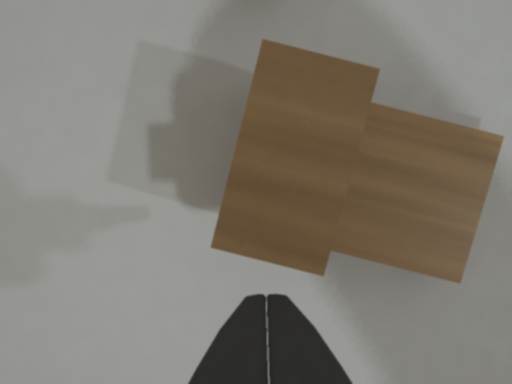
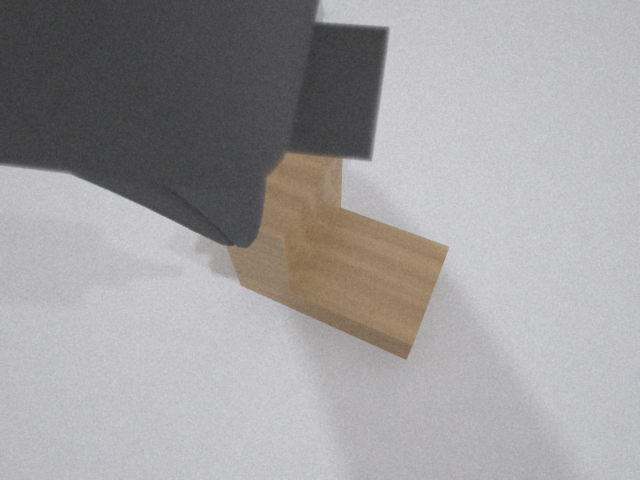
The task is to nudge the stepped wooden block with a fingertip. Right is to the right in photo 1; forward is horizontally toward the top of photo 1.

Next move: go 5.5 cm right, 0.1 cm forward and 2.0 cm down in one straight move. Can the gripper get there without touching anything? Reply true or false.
true
